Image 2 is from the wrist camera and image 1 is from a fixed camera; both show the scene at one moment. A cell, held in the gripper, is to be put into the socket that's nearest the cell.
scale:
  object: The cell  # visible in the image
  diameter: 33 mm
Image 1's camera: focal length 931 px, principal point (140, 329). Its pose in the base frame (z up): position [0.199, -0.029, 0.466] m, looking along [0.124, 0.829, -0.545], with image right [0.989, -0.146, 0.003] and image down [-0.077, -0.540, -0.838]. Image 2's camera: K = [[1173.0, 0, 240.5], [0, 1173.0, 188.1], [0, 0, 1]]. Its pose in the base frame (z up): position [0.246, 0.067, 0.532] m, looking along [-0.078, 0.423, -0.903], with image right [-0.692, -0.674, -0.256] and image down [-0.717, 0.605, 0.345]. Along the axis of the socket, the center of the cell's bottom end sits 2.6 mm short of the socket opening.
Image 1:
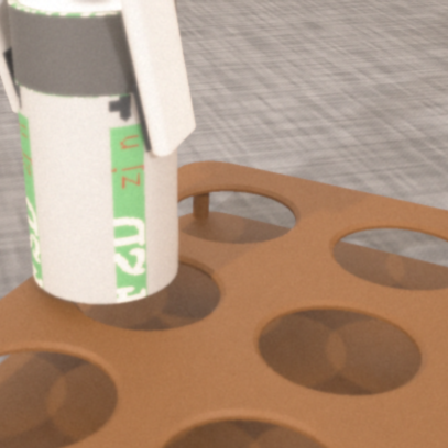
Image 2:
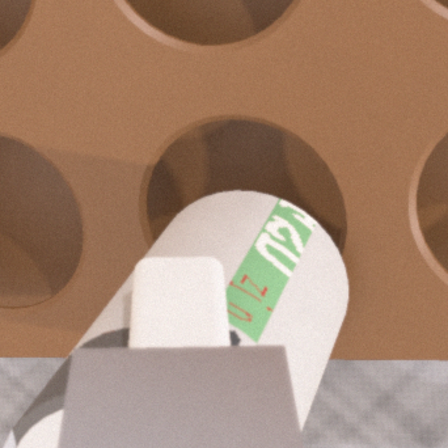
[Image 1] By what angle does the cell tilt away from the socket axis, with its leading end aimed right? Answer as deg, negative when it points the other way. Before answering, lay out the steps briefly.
Leading end at (105, 269)
50 mm back along its center line: (94, 50)
If it were straight, that would be at (101, 51)
The difference has a component of 6.8 px left
At about 4.98 px/mm, that's 6.8 / 4.98 = 1.4 mm
Its rear end leans asin(1.4 / 50) = 2° that way, so its leading end points right
=> 2

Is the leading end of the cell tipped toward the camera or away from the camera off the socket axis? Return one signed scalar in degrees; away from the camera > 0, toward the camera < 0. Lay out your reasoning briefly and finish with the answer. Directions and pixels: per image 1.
If it were straight, the cell would be seen about 61° from end-on
It's seen about 62° from end-on
Its rear end leans 62 - 61 = 1° away from the camera, so its leading end points toward the camera
=> -1

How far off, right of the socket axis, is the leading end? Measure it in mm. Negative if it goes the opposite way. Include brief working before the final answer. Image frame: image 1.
Leading end at (105, 269), socket at (147, 288)
Gap along the axis ≈ 2.6 mm
Pushed straight in, it lands at (106, 278)
Its miss has a component of 41.3 px left
Scale that way ≈ 4.36 px/mm
Offset = 41.3 / 4.36 = 9.5 mm
=> -9.5

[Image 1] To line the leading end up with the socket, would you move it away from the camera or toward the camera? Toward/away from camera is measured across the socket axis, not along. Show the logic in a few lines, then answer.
Image 1: leading end at (105, 269), socket at (147, 288)
Image 2: leading end at (250, 281), socket at (240, 217)
Let g be the gap along the axis, d the offset away from image 1's camera, and s the offset to the right in image 1
s ≈ -9.5 mm
In image 1 it looks 4.3 mm out along the axis: 0.86 g + 0.51 d + 0.01 s = 4.3
In image 2 it looks 7.7 mm out along the axis: 0.45 g + 0.84 d - 0.3 s = 7.7
Solving: g = 2.5 mm, d = 4.4 mm
=> toward

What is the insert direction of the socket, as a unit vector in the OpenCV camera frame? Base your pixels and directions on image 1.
[0.00, 0.84, 0.55]

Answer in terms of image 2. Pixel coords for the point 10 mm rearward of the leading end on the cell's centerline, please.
(234, 310)

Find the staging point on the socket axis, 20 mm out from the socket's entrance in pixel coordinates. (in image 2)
(206, 267)

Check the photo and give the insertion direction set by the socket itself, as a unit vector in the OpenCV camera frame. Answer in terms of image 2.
[0.26, -0.35, 0.90]

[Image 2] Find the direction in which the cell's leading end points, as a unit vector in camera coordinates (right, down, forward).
[0.26, -0.38, 0.89]

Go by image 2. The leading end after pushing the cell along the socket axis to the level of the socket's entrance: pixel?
(254, 275)

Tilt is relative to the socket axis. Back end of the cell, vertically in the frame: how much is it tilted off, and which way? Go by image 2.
2°, down
